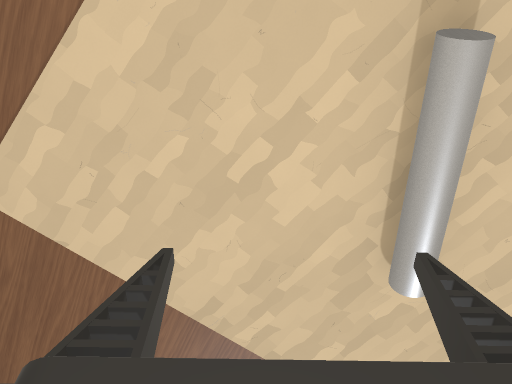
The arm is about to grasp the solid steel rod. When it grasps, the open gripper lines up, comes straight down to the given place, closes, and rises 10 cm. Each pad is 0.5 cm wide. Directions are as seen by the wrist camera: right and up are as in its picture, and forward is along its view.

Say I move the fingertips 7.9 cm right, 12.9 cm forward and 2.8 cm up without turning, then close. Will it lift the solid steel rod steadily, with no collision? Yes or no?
Yes

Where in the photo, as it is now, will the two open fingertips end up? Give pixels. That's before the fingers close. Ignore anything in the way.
(358, 171) and (478, 173)

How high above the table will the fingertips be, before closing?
0.8 cm

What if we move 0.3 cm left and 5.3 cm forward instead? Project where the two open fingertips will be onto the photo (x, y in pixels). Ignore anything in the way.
(189, 236) and (359, 239)
